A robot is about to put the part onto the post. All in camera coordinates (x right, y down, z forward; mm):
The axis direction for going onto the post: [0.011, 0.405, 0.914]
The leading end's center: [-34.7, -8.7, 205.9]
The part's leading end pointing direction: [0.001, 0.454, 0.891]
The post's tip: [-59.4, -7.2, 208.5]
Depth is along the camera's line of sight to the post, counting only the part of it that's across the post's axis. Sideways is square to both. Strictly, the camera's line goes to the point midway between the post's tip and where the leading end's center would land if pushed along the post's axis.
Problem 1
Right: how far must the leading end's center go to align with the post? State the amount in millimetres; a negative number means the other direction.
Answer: -22.0

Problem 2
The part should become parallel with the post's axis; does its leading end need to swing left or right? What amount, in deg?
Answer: 2.0° right

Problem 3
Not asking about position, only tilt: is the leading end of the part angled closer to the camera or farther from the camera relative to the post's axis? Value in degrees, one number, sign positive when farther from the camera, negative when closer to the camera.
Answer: -2.5
